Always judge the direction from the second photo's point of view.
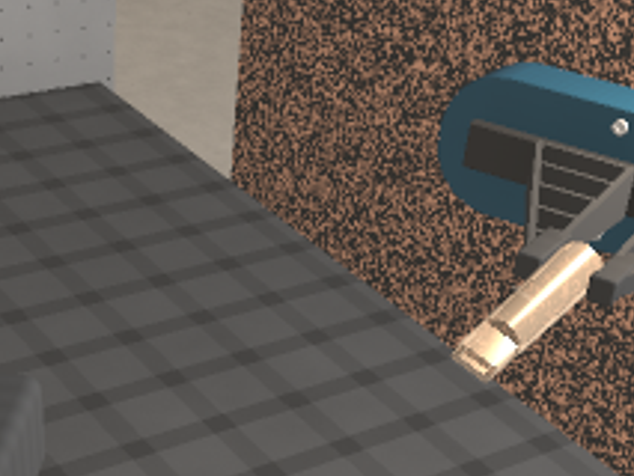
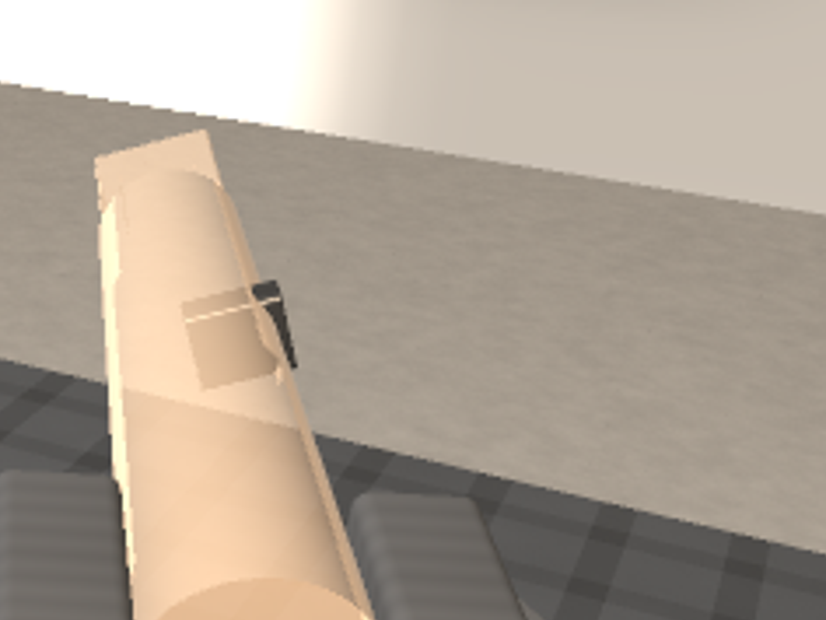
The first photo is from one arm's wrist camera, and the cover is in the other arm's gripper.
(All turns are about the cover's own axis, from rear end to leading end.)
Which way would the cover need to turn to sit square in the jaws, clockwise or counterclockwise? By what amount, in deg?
19.3 degrees clockwise
